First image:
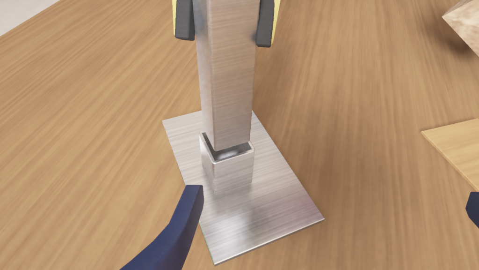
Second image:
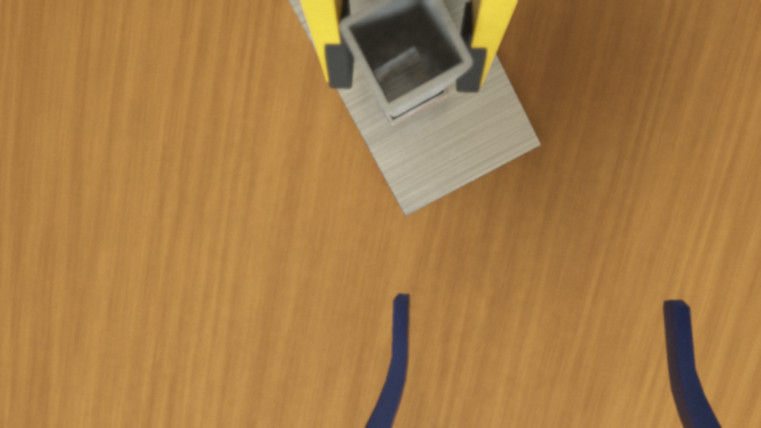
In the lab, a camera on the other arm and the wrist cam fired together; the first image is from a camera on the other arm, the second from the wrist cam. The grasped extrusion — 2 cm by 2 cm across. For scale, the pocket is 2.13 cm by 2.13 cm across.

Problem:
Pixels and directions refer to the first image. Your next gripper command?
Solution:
It's lined up and straight, so push it straight in.

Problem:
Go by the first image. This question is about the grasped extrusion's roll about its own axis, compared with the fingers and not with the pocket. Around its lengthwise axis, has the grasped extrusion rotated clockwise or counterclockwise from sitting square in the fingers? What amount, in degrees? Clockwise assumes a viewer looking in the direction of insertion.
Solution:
30.2° counterclockwise
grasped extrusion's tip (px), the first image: (226, 133)
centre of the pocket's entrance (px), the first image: (226, 140)
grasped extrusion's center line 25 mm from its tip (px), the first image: (225, 96)
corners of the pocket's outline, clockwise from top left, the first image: (201, 133), (236, 123), (252, 149), (214, 160)
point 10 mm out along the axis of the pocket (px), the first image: (226, 128)
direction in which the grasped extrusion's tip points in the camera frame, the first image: [-0.02, 0.69, 0.72]
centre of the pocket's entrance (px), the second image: (404, 80)
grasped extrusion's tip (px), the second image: (404, 79)
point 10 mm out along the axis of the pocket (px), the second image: (404, 78)
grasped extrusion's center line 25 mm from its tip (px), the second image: (404, 72)
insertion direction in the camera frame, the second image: [0.04, -0.17, 0.99]
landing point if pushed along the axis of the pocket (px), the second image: (404, 80)
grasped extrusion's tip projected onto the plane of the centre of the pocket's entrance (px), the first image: (226, 140)
